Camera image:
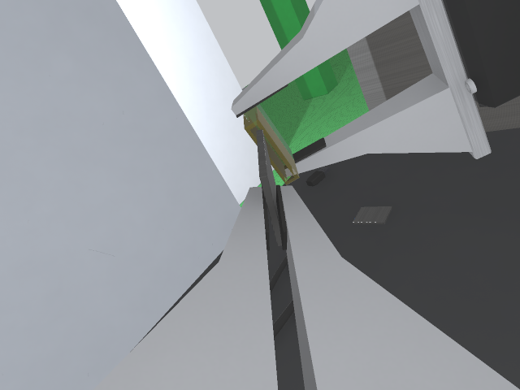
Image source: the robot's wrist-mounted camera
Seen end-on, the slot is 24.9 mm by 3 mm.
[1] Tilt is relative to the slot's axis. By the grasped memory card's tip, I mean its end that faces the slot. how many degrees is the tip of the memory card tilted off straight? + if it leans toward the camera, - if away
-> -2°
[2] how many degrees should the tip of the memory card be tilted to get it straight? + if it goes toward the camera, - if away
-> +2°
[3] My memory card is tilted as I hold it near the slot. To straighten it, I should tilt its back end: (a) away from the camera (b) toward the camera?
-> a
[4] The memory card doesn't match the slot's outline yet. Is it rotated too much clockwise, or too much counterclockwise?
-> It's rotated too much clockwise.
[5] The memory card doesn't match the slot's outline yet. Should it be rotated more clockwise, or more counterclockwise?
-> It should be rotated more counterclockwise.
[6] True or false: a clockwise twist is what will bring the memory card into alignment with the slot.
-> False
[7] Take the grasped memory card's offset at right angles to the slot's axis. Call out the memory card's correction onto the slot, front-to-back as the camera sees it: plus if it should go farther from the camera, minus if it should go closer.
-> -1.3 mm
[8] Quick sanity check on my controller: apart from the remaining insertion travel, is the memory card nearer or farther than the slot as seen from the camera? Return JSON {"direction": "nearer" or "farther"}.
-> {"direction": "farther"}
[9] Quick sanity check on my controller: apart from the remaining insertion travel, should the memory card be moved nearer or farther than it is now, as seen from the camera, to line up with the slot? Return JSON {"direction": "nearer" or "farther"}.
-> {"direction": "nearer"}
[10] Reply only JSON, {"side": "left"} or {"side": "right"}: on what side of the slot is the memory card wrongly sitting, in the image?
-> {"side": "left"}
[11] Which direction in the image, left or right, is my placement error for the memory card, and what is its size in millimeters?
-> Left, 2.5 mm
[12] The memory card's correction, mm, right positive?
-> 2.5 mm
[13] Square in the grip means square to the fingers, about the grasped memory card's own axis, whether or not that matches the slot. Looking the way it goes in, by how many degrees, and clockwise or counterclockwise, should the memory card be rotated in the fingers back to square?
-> It should be rotated 12° clockwise back to square.
